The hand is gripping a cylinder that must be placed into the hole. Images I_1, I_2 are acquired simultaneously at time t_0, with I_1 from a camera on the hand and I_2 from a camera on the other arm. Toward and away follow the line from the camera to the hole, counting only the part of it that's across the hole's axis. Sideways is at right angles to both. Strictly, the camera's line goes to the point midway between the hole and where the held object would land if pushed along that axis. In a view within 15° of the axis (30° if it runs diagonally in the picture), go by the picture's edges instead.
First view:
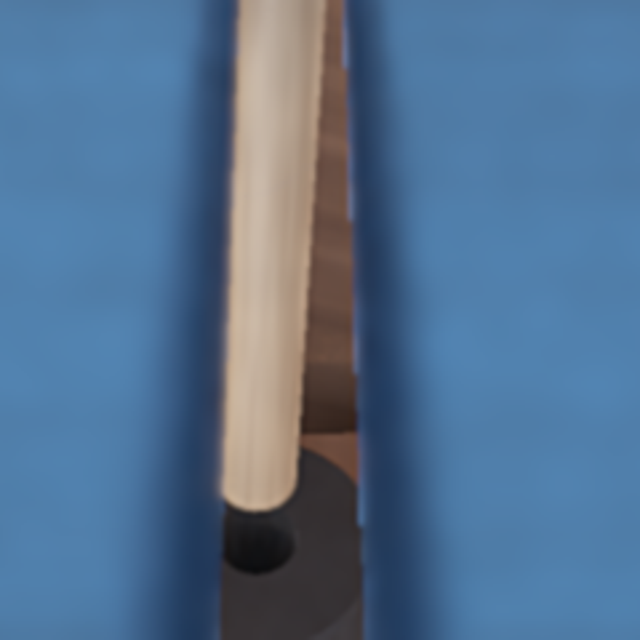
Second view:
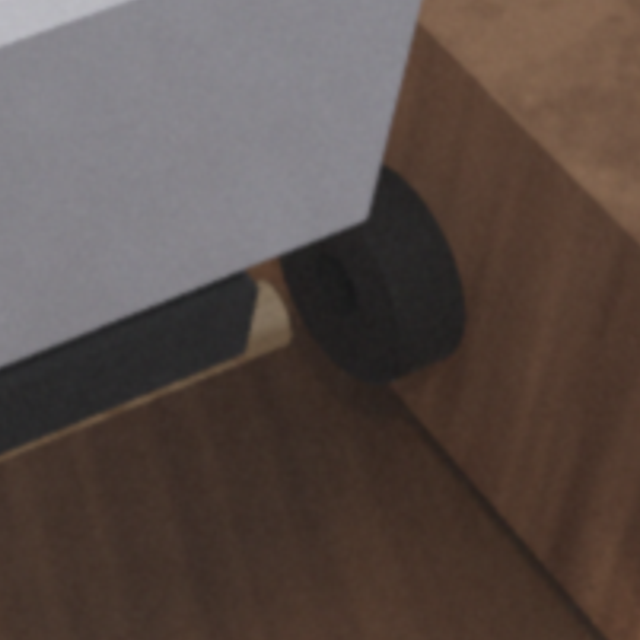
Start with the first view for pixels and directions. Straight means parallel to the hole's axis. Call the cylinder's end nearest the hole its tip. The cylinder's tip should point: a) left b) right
b
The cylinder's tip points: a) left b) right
a
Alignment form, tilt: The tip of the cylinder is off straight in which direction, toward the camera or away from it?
The tip is off straight by 2° toward the camera.
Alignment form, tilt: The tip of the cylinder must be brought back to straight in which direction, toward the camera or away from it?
The tip must be brought back 2° away from the camera.
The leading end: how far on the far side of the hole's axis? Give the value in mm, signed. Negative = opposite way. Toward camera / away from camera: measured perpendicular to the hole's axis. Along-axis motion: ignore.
0.0
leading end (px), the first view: (256, 476)
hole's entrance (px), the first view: (257, 538)
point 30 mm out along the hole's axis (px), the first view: (252, 216)
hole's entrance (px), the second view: (335, 285)
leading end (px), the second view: (272, 312)
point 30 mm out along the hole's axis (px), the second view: (22, 418)
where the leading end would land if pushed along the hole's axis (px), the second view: (335, 285)
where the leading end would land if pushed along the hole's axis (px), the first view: (256, 538)
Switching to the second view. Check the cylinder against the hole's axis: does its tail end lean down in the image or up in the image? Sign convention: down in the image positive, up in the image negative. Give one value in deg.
-1
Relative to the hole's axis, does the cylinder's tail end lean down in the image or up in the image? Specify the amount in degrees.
1° up
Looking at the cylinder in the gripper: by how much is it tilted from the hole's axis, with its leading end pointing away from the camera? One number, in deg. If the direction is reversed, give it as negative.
-4
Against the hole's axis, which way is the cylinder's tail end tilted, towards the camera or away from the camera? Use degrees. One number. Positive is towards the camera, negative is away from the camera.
-4
